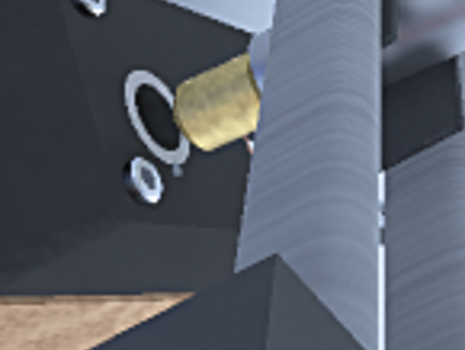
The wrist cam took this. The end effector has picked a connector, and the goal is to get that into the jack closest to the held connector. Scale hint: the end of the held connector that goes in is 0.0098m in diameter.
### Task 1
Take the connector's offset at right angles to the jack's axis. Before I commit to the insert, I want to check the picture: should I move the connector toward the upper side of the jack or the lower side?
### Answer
Move it toward the upper side in the picture.
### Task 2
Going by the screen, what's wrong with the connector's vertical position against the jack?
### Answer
It's low
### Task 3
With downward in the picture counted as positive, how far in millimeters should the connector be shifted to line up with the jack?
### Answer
-2 mm
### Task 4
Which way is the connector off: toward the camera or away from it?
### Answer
Toward the camera, 5 mm.
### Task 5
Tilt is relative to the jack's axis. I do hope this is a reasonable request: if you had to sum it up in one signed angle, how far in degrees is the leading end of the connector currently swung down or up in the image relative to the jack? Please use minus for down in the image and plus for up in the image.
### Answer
+3°
